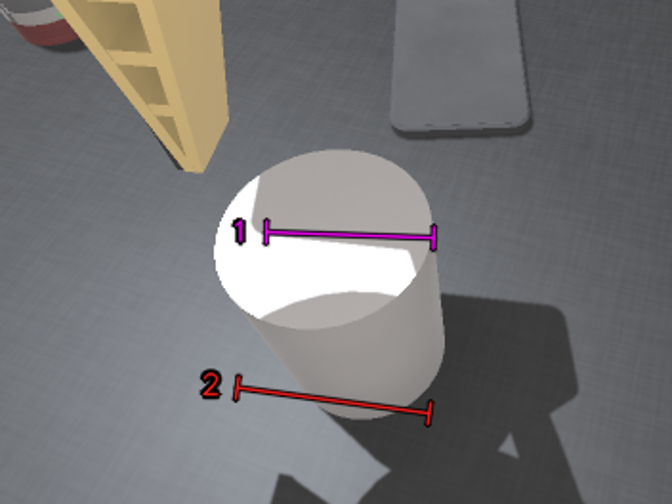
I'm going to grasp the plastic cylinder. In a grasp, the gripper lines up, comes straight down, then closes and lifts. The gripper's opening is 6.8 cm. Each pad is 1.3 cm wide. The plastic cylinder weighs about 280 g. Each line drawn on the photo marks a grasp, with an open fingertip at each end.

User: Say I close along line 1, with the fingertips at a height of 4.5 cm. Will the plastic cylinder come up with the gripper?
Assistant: No.
